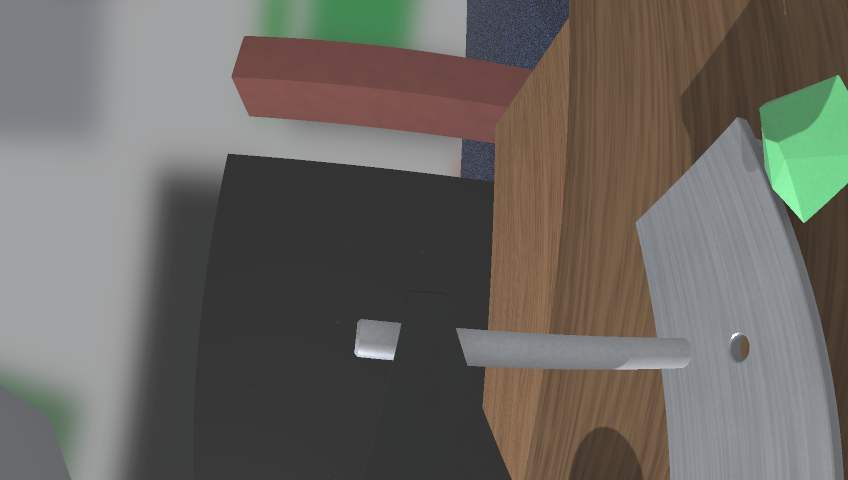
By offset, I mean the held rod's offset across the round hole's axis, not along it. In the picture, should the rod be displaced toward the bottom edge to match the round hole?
No
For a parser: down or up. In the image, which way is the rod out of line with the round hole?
down
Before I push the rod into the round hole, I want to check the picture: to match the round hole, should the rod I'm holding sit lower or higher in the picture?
higher
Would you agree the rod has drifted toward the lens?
Yes
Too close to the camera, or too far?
Too close.
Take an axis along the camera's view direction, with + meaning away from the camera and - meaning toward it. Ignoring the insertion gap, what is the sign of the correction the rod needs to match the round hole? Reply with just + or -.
+
